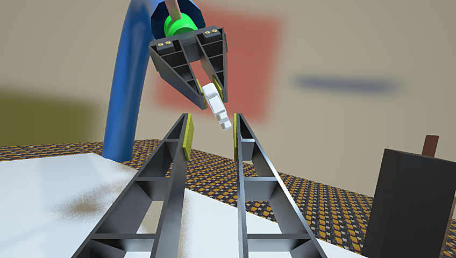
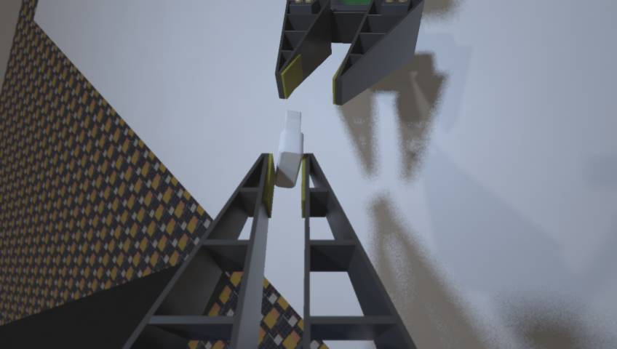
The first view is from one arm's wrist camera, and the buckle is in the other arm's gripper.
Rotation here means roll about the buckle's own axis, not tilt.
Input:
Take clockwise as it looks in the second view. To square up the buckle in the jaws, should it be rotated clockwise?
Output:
No

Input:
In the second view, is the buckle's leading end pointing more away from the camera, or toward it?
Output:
Away
